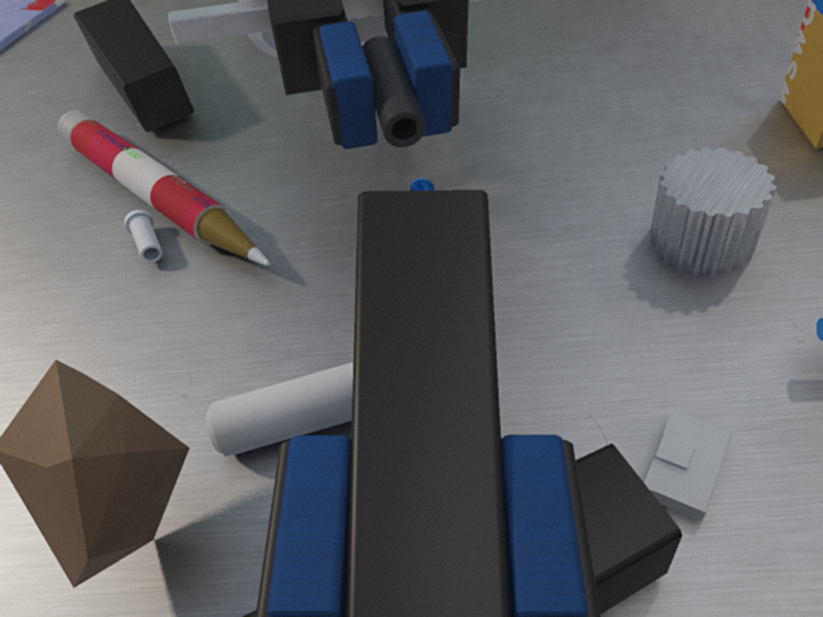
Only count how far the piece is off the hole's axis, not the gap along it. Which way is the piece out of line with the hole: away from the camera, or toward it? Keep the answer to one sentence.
It is out of line away from the camera.
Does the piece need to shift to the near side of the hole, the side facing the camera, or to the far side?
near
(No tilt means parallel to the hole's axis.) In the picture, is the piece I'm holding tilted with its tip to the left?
No
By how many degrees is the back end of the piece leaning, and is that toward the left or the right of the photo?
12°, toward the left.
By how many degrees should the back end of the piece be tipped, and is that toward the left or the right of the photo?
12°, toward the right.
